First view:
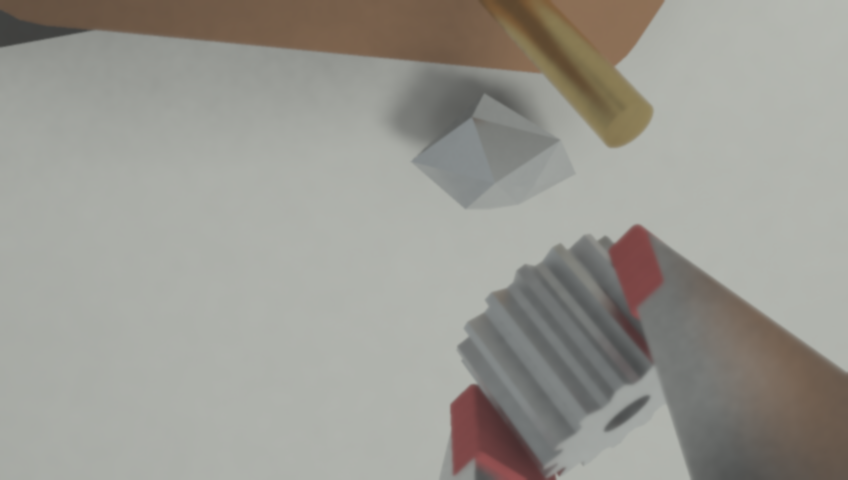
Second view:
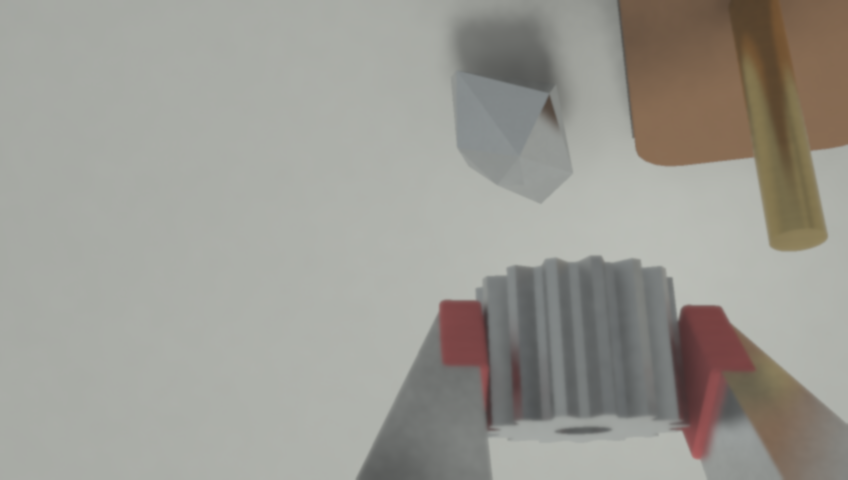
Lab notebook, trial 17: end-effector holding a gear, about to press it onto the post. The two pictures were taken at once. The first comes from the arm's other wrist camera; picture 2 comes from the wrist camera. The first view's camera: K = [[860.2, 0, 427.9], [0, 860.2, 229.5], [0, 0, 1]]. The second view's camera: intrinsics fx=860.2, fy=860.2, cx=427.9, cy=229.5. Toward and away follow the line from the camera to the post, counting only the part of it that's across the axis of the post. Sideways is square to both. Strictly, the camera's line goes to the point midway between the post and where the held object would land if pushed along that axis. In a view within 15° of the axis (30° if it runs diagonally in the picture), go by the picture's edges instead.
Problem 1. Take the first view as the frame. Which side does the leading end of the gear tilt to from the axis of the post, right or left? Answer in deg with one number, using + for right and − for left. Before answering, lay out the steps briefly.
Leading end at (536, 302)
20 mm back along its center line: (617, 401)
If it were straight, that would be at (609, 404)
The difference has a component of 6.8 px right
At about 6.77 px/mm, that's 6.8 / 6.77 = 1.0 mm
Its back end leans asin(1.0 / 20) = 3° that way, so its leading end points left
Answer: -3
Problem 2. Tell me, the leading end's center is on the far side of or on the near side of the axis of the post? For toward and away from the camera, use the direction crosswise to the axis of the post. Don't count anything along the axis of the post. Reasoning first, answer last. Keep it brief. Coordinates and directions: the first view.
The first view: leading end at (536, 302), post at (628, 125)
The second view: leading end at (572, 286), post at (798, 240)
Let g be the gap along the axis, d the offset away from the first view's camera, and s the offset to the right in the first view
s ≈ -26.5 mm
In the first view it looks 11.2 mm out along the axis: 0.87 g + 0.49 d + 0.06 s = 11.2
In the second view it looks -33.5 mm across the axis (right is positive): -0.68 d + 0.73 s = -33.5
Solving: g = 3.0 mm, d = 20.8 mm
Answer: Far side
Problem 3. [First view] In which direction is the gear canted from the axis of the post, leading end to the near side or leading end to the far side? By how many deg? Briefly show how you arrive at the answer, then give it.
If it were straight, the gear would be seen about 66° from end-on
It's seen about 70° from end-on
Its back end leans 70 - 66 = 4° to the far side, so its leading end points to the near side
Answer: 4° to the near side
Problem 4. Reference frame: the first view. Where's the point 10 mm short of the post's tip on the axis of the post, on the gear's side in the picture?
(674, 174)
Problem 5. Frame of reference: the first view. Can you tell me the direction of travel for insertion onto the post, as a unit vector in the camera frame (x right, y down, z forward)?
[-0.47, -0.70, 0.53]
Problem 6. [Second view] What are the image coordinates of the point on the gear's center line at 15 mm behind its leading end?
(579, 381)
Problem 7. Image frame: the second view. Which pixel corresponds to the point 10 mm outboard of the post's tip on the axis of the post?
(810, 304)
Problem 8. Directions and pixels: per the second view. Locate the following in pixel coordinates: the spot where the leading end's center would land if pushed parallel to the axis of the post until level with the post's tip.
(571, 269)
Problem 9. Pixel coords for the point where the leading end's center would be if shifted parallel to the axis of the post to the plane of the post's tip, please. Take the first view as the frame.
(526, 287)
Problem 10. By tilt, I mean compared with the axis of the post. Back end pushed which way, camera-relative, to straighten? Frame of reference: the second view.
Toward the camera.
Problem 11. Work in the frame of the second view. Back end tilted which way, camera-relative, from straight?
Away from the camera.
